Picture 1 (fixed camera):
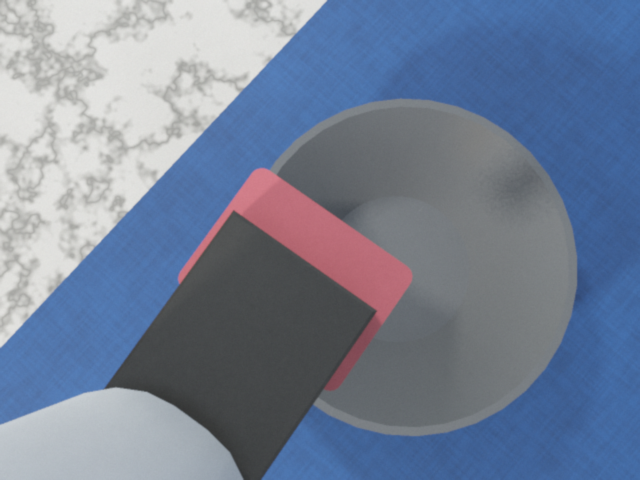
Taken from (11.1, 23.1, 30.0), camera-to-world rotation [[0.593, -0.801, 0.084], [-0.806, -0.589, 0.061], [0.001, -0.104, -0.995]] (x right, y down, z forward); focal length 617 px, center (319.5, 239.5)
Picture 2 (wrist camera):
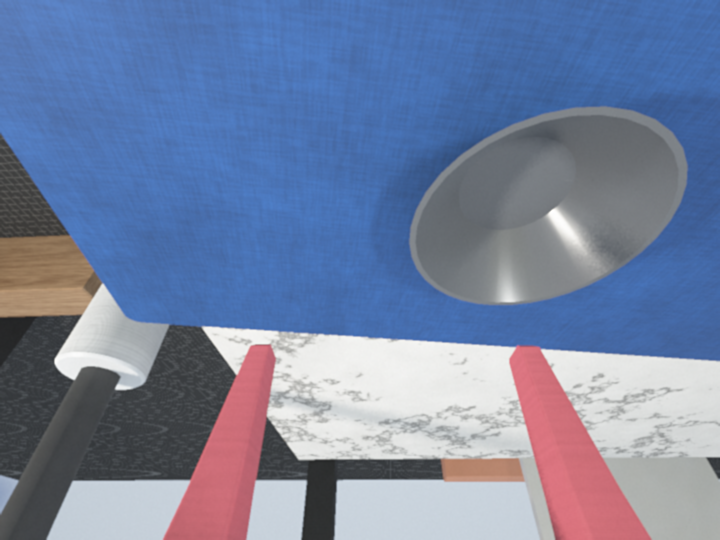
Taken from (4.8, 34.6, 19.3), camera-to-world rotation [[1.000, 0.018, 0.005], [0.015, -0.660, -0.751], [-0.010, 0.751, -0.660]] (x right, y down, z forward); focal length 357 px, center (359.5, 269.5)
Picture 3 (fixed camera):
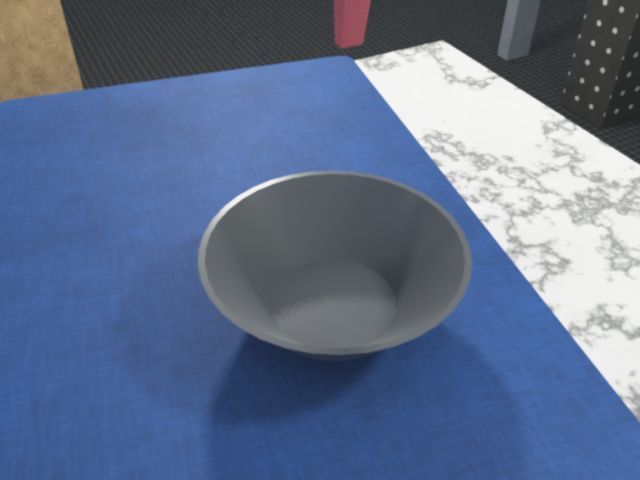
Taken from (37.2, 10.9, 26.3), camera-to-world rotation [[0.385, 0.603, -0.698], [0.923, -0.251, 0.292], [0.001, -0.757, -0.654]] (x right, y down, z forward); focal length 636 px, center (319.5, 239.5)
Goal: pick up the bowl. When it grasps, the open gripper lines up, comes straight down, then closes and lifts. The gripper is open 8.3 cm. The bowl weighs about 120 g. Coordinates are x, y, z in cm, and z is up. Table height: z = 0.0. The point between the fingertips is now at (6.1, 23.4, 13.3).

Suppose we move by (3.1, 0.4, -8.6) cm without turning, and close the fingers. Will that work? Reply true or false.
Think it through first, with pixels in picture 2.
Open fingertips: (364, 191) and (531, 192)
Their height above the table: 4.7 cm
Way in: clear.
Between the pads: nothing. They close 0.2 cm short of it.
Answer: false

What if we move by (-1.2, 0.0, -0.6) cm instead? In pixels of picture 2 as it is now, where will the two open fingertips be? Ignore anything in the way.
(242, 335) and (474, 337)

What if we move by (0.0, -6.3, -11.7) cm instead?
(317, 243) and (436, 244)

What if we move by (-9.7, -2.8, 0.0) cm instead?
(45, 380) and (249, 381)

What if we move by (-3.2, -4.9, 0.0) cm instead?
(220, 402) and (404, 404)

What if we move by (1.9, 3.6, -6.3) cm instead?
(335, 160) and (549, 160)

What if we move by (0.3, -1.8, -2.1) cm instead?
(295, 327) and (491, 328)
